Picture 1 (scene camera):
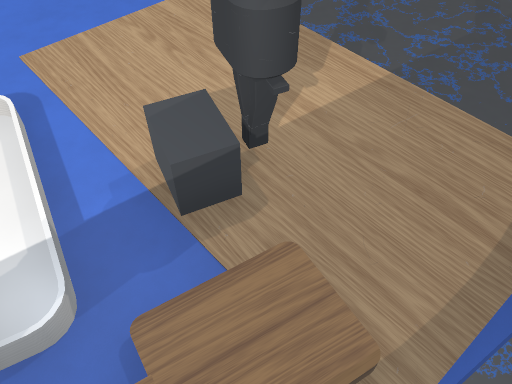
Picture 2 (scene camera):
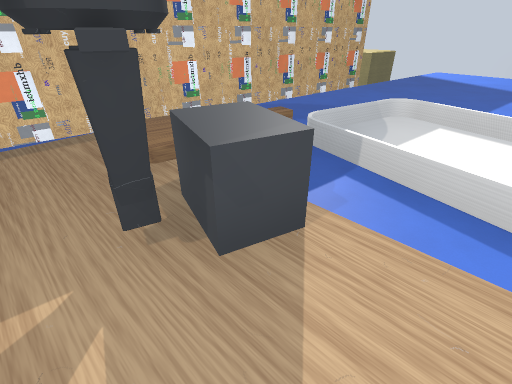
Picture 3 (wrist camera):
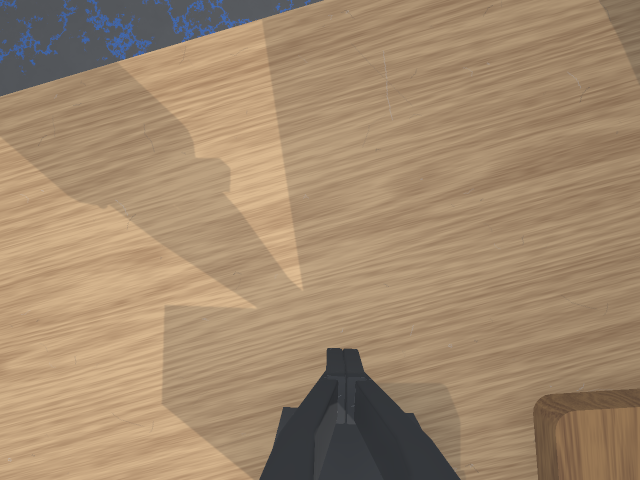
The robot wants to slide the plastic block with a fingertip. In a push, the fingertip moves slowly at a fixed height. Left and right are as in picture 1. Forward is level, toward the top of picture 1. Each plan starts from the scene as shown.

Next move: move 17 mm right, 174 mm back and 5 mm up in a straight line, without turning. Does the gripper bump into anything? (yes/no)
no

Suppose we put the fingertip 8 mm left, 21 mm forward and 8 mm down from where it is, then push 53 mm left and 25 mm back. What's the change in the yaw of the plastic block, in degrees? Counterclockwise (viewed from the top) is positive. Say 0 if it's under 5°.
24

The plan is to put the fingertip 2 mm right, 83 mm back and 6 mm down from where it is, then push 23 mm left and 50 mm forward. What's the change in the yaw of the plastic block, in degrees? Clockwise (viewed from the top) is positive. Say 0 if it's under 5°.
-28

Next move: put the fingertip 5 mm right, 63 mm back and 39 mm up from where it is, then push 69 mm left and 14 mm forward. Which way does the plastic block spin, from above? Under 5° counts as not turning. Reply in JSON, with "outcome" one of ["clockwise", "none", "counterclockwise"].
{"outcome": "clockwise"}

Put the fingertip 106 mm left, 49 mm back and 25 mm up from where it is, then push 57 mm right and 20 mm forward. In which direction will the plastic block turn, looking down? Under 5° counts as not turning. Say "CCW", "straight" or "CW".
straight

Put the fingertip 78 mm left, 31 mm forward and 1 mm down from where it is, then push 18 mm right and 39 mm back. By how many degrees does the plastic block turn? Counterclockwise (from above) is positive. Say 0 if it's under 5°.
0
